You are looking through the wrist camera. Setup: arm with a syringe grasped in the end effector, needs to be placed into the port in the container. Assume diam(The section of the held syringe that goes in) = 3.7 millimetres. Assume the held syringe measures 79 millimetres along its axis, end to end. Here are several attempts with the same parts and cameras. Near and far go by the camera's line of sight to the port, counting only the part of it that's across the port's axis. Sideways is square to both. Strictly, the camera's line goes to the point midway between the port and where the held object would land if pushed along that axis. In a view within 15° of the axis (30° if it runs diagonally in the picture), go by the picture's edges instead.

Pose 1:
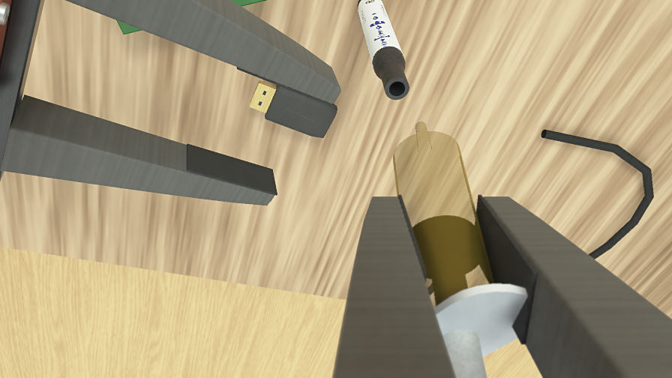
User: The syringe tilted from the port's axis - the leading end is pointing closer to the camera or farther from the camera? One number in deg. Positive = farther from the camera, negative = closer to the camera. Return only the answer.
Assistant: -7
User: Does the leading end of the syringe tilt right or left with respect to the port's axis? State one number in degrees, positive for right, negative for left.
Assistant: 6
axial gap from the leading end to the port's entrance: 23.0 mm

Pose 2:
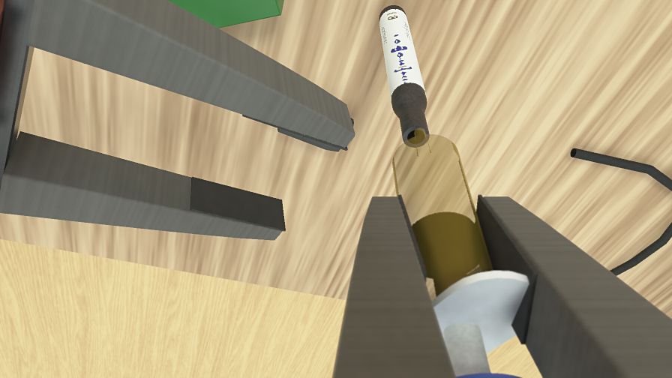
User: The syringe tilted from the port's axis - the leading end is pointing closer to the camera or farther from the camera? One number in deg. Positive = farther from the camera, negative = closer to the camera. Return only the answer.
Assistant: 0
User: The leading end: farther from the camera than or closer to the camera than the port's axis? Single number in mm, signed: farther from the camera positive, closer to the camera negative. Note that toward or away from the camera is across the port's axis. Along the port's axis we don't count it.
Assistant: -2.9
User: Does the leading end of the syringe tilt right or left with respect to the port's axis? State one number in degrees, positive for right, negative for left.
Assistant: 0
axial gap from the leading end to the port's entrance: 1.9 mm

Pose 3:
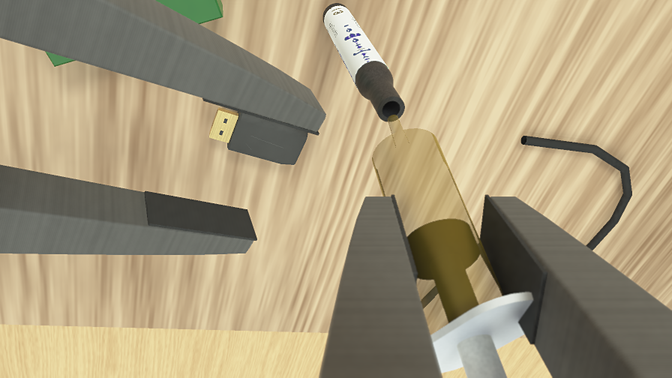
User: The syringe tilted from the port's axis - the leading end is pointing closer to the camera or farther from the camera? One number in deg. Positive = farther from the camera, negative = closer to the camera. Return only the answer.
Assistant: -13
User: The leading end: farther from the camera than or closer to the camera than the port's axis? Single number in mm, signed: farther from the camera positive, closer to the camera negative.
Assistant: 1.9
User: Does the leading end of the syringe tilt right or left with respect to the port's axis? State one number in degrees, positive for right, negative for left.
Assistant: 7
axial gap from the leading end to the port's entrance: 1.5 mm

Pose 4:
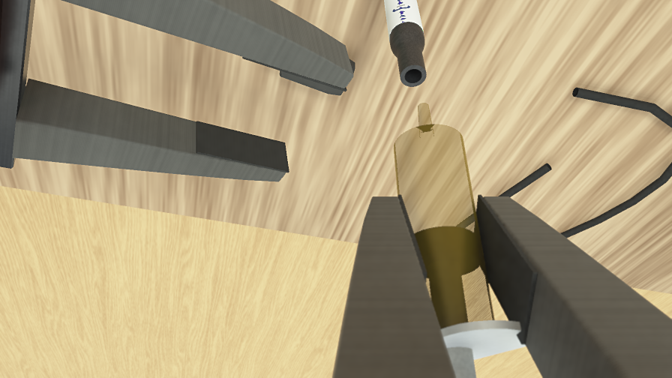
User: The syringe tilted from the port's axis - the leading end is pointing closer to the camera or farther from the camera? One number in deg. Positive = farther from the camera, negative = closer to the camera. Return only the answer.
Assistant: -11
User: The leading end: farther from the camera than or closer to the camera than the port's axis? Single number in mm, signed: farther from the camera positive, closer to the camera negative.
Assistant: -2.9
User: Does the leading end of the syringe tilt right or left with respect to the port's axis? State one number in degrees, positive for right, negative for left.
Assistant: 2
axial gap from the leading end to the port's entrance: 17.9 mm

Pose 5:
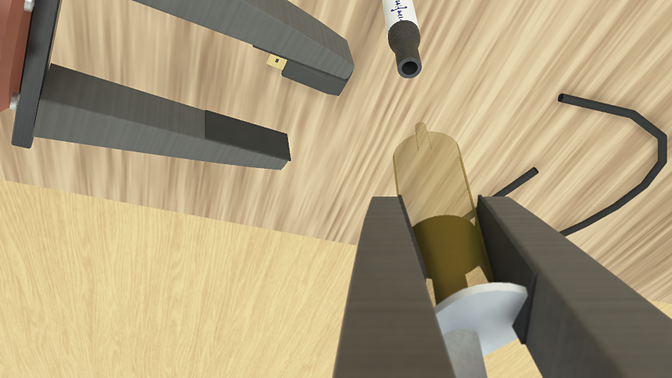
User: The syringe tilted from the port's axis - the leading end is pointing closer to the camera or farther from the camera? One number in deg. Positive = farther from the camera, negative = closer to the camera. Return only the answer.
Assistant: 0
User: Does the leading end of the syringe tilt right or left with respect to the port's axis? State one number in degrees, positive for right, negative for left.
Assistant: 0
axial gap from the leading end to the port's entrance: 29.5 mm

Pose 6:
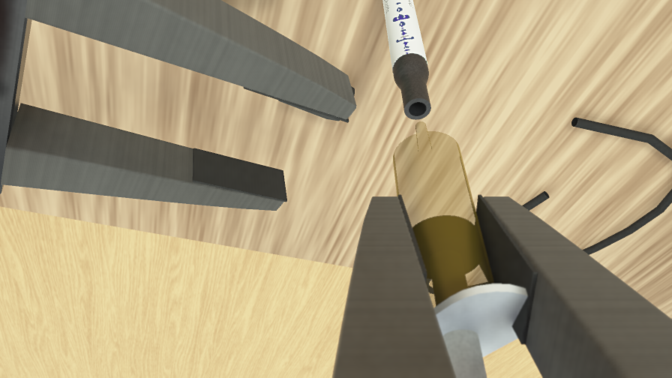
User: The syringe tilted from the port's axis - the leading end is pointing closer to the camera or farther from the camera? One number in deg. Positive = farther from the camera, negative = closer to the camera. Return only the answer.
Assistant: 0
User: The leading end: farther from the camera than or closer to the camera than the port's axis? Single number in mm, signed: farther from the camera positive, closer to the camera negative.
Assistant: 0.0
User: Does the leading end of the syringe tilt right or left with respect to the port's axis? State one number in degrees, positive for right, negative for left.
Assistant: 0
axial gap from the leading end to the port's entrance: 7.4 mm

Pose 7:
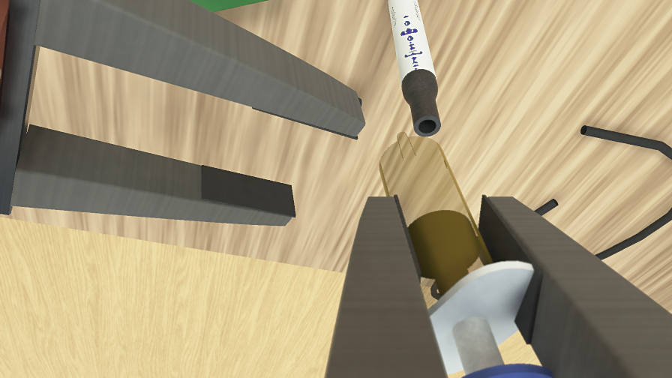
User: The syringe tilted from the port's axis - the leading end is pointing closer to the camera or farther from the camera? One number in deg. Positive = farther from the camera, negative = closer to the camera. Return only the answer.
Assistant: 5
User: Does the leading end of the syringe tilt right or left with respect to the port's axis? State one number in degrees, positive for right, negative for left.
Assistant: -7
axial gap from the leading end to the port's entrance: 3.1 mm

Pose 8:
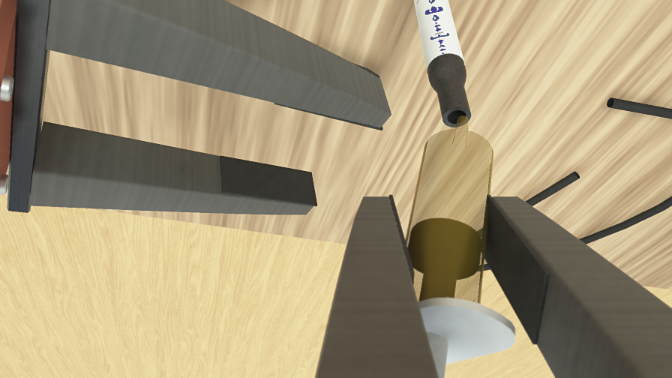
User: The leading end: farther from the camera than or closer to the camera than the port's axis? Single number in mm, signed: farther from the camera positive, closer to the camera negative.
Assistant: 0.6
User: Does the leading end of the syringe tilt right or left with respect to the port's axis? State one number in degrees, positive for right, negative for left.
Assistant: 14
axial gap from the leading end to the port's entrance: 1.0 mm
